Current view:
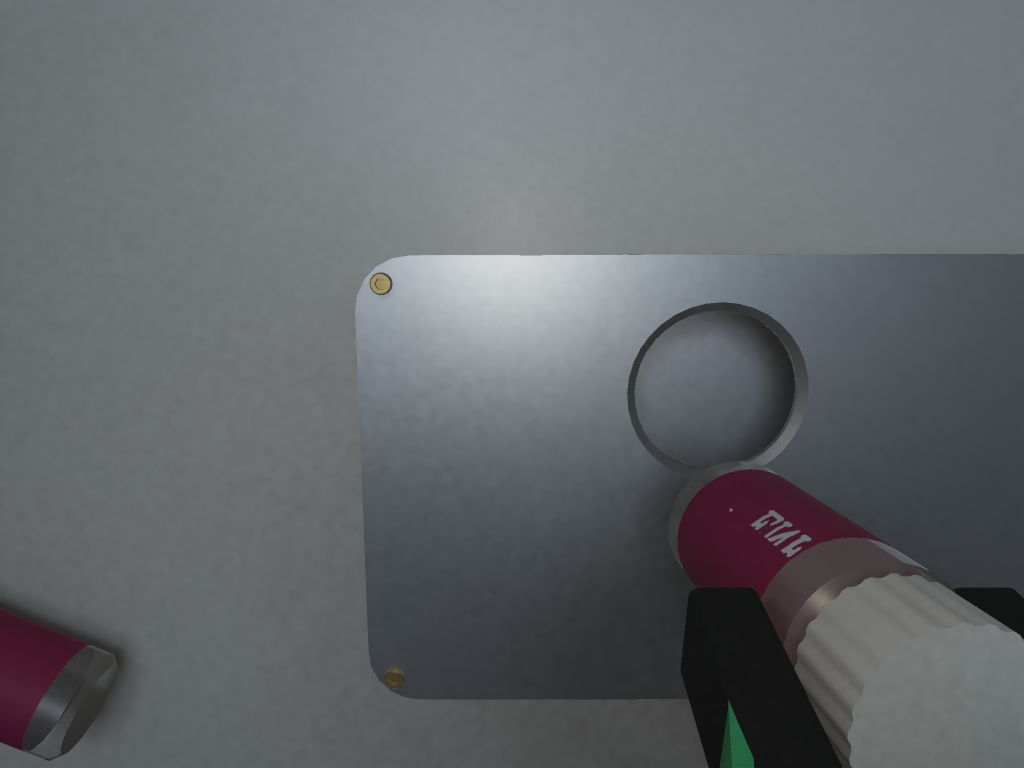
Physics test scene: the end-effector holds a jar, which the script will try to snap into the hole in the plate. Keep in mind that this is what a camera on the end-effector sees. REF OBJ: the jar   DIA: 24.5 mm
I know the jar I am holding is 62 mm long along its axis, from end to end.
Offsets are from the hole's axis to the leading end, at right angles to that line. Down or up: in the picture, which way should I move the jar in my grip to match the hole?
up
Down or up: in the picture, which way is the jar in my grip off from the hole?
down
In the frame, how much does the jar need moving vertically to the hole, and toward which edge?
21.1 mm, toward the top edge
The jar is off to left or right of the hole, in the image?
Left
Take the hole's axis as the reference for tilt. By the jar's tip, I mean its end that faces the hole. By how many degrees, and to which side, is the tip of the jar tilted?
5° to the left
